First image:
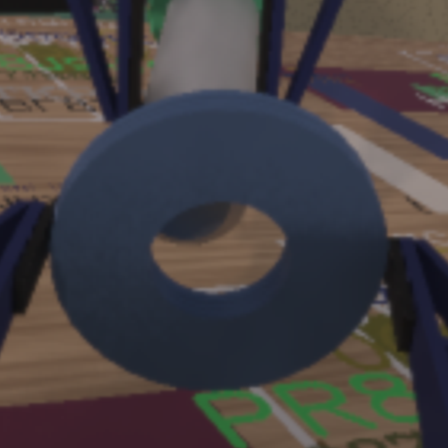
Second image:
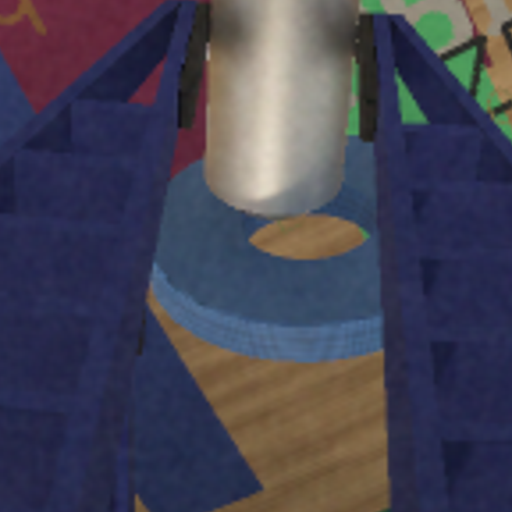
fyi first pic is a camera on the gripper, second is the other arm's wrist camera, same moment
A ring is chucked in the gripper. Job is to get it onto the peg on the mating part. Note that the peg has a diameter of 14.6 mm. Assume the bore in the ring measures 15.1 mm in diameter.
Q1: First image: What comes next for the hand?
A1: Swing the ring's back end 6° to the left, pivoting on its leading end. Shift the ring 4.2 mm to the left and 1.5 mm toward the viewer. Then slide it straight on.
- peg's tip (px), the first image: [183, 200]
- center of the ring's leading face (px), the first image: [217, 237]
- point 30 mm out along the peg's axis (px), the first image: [157, 369]
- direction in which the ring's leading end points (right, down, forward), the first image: [-0.05, -0.48, 0.88]
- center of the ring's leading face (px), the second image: [308, 217]
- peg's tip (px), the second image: [272, 191]
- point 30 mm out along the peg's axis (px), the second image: [258, 394]
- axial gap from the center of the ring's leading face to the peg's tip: 4.4 mm
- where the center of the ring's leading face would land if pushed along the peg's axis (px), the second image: [311, 184]
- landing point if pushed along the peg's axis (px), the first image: [219, 216]
